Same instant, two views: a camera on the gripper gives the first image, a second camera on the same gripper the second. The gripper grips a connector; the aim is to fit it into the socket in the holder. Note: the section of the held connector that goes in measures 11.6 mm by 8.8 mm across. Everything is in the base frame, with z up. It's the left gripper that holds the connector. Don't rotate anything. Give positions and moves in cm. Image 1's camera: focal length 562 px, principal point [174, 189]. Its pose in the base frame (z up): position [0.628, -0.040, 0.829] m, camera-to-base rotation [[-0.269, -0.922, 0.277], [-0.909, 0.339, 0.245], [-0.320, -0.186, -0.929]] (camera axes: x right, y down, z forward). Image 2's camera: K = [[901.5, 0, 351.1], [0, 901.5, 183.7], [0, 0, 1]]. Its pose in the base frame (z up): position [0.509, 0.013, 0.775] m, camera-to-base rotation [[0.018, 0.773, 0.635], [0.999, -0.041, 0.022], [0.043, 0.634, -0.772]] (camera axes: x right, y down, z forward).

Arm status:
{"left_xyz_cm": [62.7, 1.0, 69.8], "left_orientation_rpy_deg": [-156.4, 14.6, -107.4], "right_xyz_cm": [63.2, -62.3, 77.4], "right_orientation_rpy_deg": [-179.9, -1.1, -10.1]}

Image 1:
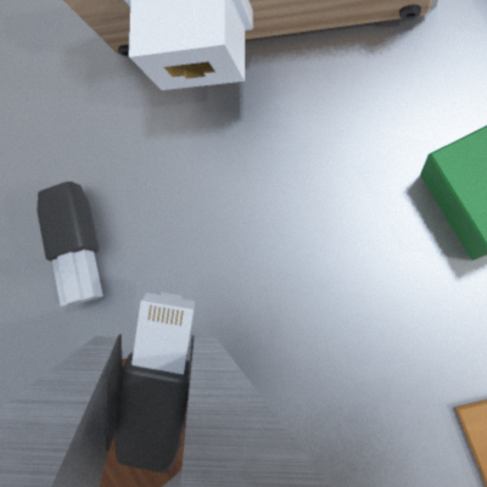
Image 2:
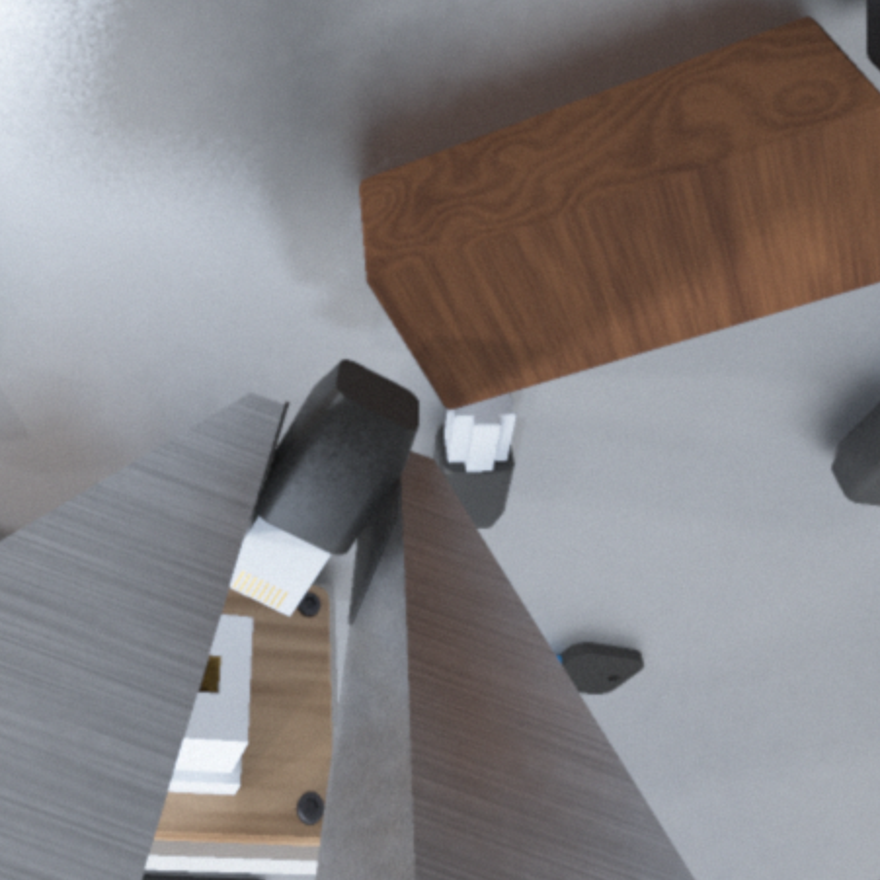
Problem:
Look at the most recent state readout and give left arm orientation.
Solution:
[-156.4, 14.6, -107.4]
